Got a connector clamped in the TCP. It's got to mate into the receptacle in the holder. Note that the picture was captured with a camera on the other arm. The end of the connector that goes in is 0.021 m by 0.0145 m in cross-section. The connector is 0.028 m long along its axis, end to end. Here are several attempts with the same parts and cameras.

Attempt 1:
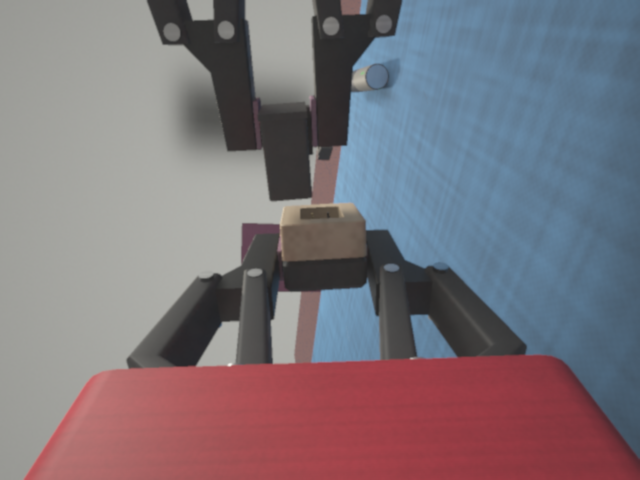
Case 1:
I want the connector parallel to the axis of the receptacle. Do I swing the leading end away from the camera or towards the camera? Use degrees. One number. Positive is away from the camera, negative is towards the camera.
-11
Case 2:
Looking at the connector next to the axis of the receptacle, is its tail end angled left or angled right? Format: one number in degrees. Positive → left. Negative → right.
2
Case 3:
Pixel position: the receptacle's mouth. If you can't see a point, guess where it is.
[320, 212]
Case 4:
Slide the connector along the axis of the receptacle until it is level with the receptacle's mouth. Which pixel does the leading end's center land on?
[292, 214]

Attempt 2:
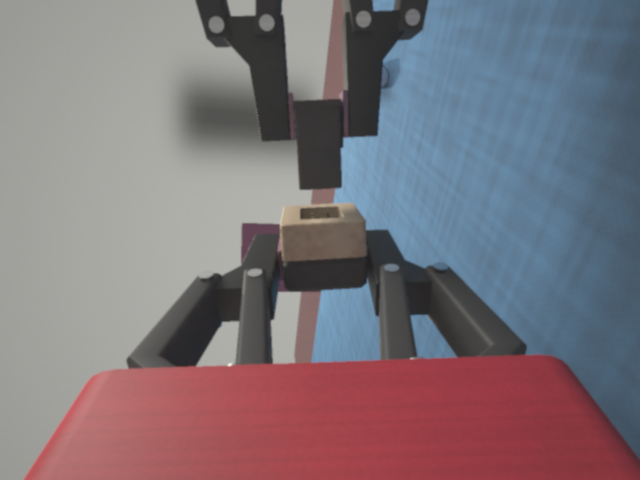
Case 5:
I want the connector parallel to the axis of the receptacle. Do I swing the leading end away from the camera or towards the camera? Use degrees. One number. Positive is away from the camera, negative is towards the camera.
0
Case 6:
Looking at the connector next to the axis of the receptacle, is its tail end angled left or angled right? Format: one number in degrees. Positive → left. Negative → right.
0
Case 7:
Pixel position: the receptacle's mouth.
[320, 212]
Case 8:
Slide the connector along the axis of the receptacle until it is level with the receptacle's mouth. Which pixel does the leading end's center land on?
[320, 212]

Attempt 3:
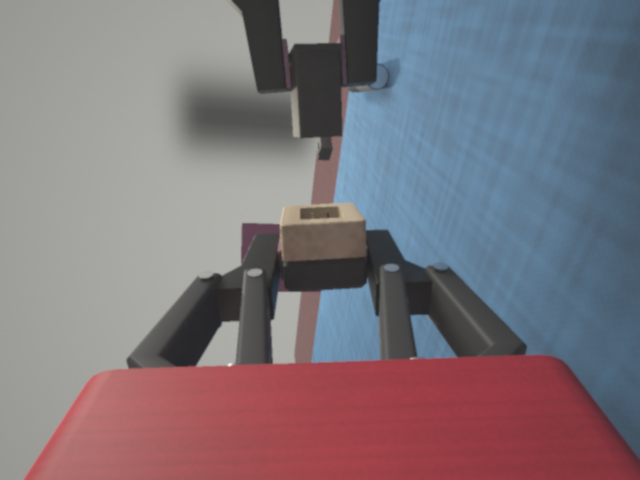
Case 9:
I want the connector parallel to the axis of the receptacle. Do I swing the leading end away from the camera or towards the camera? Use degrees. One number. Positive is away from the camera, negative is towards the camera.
0
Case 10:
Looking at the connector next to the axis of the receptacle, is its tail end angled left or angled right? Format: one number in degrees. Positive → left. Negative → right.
0
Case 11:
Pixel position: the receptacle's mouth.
[320, 212]
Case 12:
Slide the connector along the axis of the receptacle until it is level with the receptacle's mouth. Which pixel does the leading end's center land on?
[320, 211]

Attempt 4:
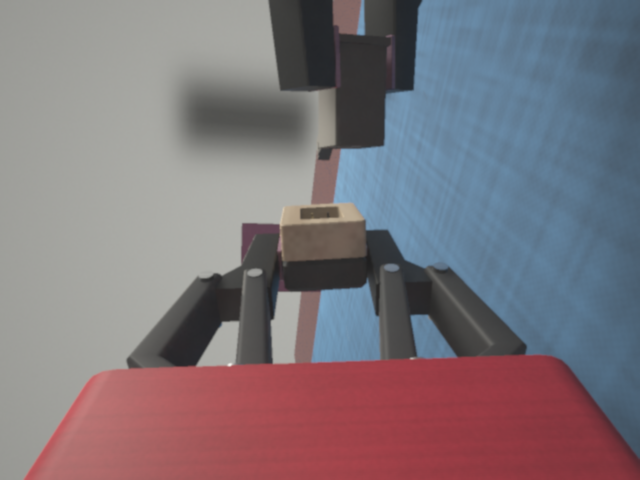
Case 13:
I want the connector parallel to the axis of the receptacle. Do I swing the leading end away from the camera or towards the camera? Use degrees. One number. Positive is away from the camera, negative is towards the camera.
5
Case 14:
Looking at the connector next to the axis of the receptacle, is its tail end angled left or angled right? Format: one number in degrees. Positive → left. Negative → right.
-2
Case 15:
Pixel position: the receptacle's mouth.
[320, 212]
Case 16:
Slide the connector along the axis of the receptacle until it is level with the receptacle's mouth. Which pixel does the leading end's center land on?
[351, 223]

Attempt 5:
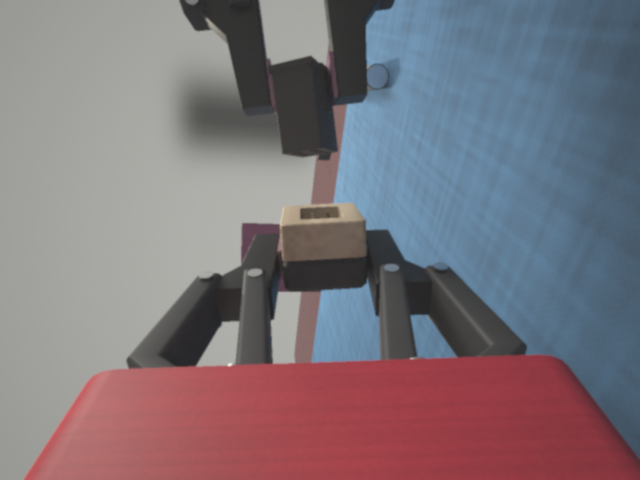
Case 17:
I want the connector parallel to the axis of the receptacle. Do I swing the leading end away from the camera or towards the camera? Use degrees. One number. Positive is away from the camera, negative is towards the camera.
9
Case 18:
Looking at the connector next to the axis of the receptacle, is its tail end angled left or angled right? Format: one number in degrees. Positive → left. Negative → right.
4
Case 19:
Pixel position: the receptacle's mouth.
[320, 212]
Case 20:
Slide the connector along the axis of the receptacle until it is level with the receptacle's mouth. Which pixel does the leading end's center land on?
[314, 212]

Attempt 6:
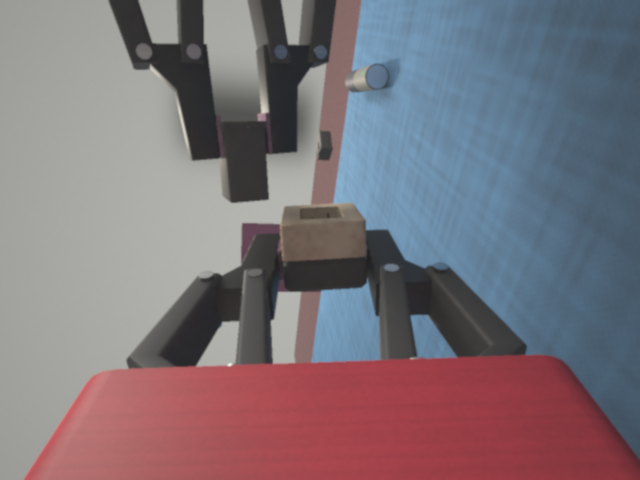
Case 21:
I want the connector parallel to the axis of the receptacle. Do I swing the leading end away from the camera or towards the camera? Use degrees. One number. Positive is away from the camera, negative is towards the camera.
1
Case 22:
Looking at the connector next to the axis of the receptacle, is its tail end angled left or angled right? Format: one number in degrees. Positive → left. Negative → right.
-1
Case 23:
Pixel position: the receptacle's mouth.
[320, 212]
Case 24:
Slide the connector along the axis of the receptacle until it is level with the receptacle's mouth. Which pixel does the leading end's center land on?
[246, 209]

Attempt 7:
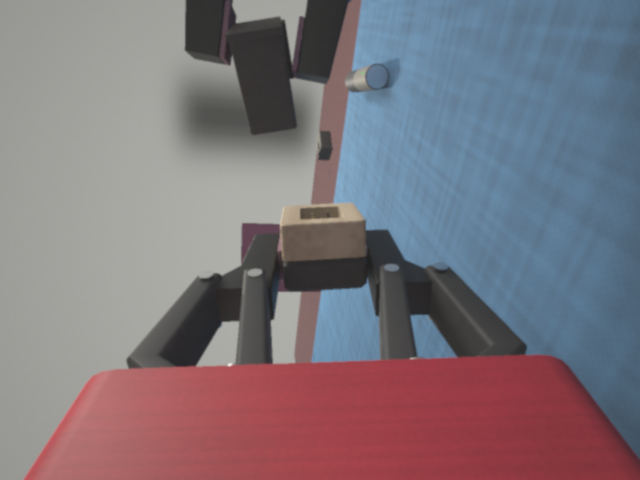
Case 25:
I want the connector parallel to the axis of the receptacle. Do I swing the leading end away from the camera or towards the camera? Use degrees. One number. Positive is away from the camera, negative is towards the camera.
-20
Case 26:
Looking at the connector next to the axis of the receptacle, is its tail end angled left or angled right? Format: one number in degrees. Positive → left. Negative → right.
6
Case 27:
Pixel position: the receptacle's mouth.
[320, 212]
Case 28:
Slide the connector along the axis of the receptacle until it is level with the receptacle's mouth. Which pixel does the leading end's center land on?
[280, 218]

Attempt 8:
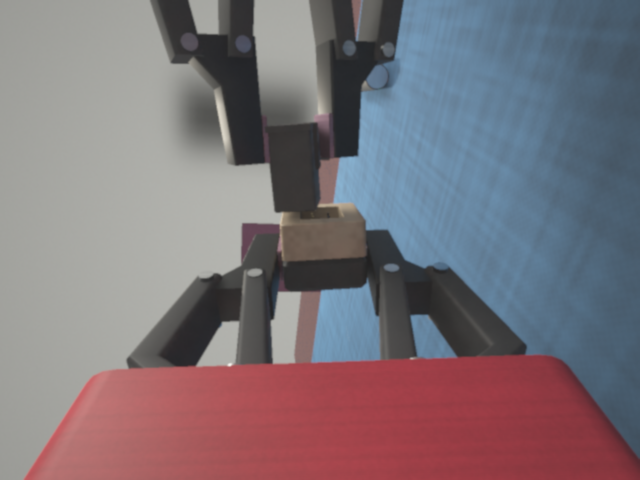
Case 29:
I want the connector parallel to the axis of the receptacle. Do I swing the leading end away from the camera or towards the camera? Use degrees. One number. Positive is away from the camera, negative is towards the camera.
-2
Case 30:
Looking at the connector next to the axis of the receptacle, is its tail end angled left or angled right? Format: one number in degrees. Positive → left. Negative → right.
2
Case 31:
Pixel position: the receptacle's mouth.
[320, 212]
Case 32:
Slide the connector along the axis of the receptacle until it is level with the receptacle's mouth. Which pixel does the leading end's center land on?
[299, 213]
